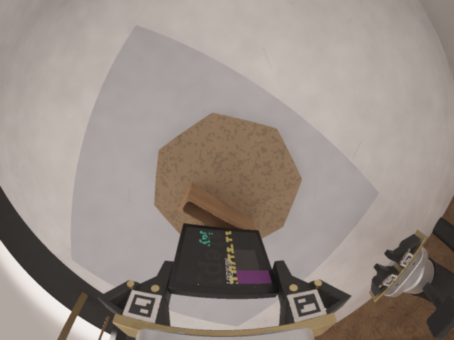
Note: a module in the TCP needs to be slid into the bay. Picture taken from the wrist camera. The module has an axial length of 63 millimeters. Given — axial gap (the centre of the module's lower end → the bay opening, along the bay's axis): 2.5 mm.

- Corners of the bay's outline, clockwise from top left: [188, 199], [255, 237], [247, 245], [181, 210]
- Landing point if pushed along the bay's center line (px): [221, 228]
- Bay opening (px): [220, 225]
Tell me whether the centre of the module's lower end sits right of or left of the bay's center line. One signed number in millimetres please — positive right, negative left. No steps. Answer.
0.8
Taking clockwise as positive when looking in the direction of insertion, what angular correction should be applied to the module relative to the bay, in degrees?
26°
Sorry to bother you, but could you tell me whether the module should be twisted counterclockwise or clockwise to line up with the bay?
Clockwise
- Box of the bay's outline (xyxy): [181, 199, 255, 245]
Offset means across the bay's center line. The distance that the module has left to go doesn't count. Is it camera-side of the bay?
No.
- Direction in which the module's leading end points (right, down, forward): [-0.06, -0.32, 0.95]
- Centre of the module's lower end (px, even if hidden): [221, 230]
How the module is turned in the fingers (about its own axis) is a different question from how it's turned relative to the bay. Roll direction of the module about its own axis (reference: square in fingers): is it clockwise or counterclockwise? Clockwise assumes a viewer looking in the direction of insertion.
Clockwise
